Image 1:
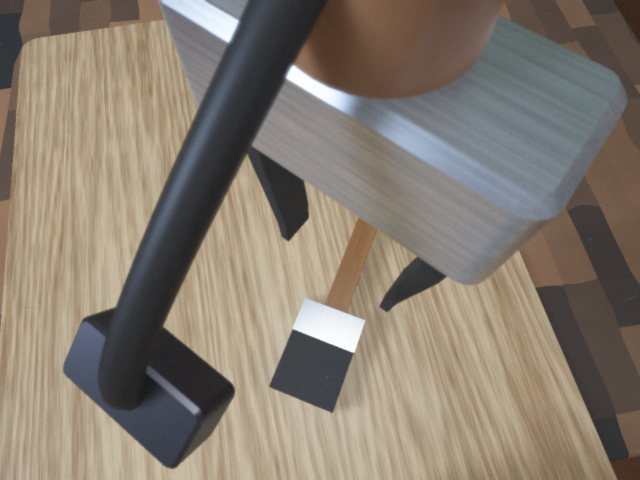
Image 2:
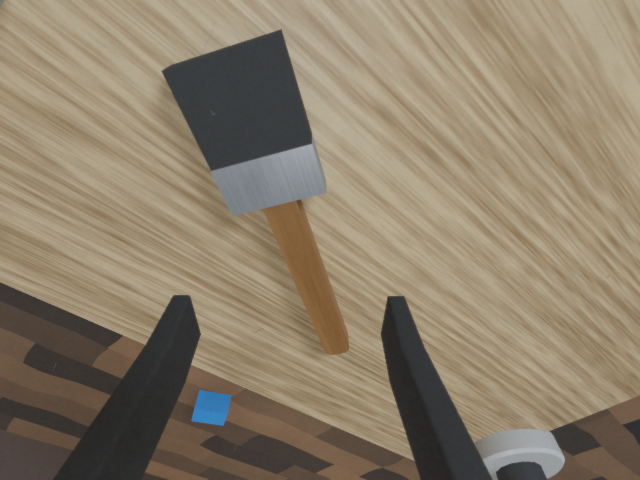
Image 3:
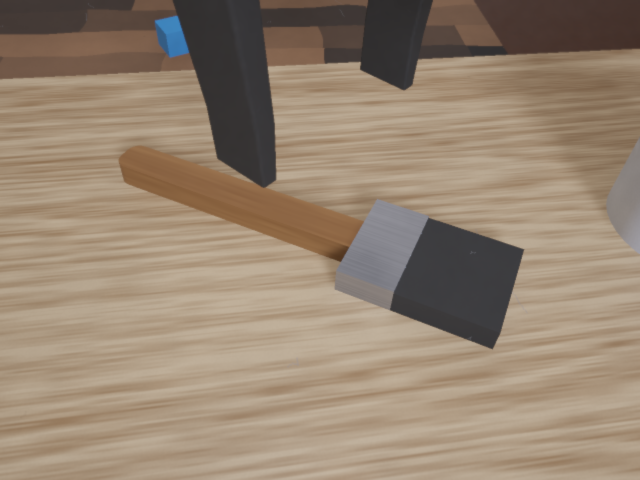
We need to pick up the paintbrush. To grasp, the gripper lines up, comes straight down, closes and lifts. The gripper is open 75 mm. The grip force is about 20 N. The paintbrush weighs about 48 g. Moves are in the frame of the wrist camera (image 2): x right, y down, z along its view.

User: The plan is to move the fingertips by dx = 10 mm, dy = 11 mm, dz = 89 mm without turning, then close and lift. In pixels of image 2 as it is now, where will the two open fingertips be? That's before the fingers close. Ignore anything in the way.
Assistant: (259, 303) and (375, 304)

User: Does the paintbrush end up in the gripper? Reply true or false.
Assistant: true
